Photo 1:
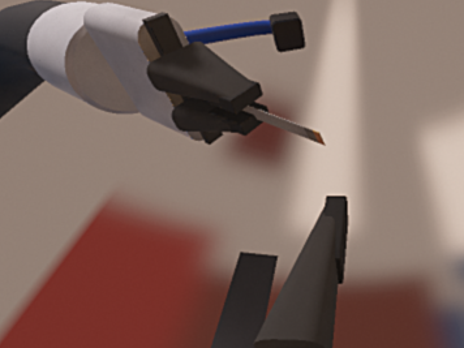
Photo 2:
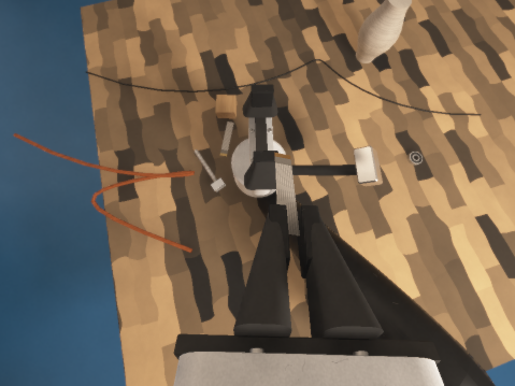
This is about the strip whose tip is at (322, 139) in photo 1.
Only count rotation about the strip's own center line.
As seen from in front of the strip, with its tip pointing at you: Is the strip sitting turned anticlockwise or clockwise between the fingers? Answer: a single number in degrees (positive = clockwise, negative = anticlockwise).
-13

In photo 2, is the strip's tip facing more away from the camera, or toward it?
Away
